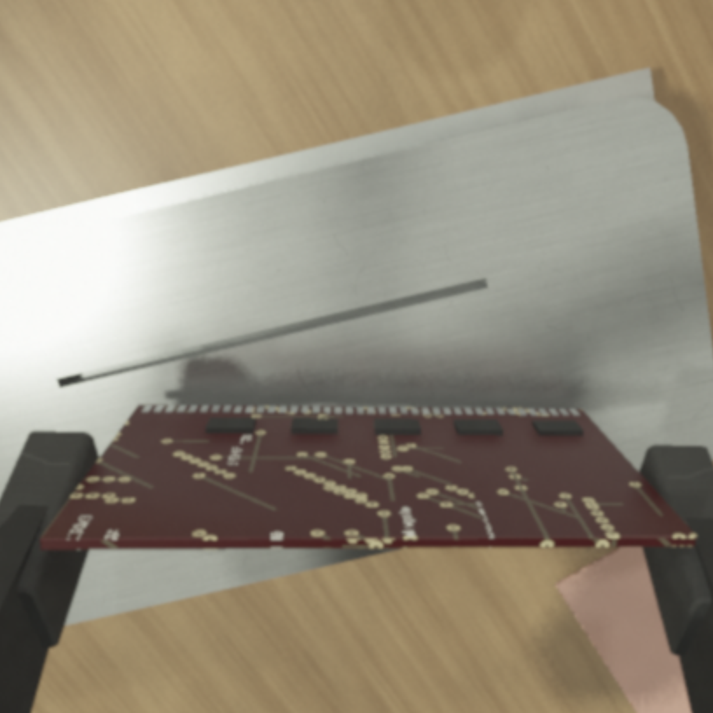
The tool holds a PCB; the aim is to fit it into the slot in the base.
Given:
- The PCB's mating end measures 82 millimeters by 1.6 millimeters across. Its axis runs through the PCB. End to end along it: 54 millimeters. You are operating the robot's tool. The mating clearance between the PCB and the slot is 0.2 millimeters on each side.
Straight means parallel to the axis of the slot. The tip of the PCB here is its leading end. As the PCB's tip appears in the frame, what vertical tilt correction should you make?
Tip tilted down
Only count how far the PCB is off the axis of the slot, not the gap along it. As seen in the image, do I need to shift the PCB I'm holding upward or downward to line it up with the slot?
upward
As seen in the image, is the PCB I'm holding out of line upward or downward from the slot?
downward
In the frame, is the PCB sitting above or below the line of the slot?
Below
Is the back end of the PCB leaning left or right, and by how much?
Right, 2°
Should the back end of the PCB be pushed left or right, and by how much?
Left, 2°
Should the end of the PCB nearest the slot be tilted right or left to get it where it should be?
right
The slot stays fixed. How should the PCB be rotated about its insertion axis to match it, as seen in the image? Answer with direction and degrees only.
counterclockwise 15 degrees
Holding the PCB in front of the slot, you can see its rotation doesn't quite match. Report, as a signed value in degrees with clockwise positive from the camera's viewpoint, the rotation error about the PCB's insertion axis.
+15 degrees
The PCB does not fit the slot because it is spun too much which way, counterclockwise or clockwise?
clockwise
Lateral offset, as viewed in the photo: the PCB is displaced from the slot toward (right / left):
Right
